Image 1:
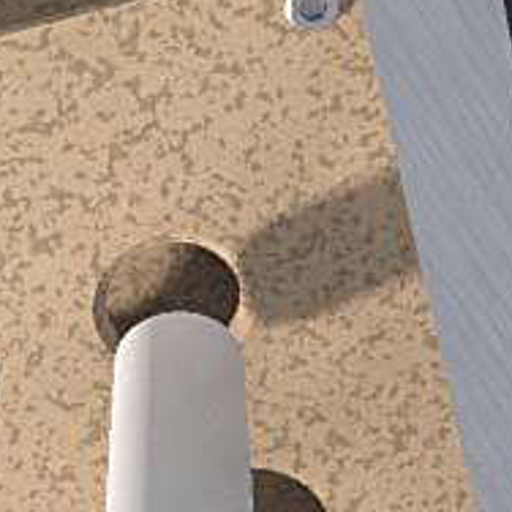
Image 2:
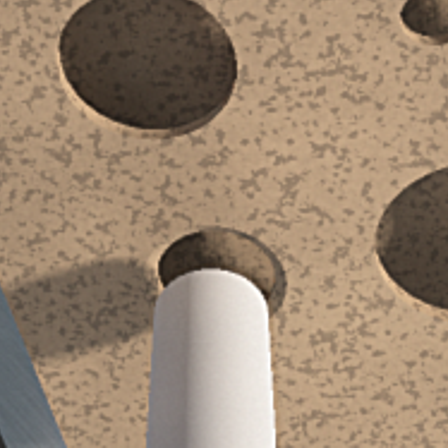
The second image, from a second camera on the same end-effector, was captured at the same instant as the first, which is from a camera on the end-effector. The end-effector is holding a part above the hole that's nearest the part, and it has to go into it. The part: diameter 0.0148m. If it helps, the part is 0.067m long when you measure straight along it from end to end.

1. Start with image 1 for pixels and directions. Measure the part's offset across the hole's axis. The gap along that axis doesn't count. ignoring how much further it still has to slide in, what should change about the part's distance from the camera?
make it closer
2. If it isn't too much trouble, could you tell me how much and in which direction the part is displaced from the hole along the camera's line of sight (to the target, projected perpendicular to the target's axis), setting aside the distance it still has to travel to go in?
2 mm away from the camera
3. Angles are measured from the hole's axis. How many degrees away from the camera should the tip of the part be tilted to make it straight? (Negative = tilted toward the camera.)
4°
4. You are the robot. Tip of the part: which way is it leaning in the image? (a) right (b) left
a
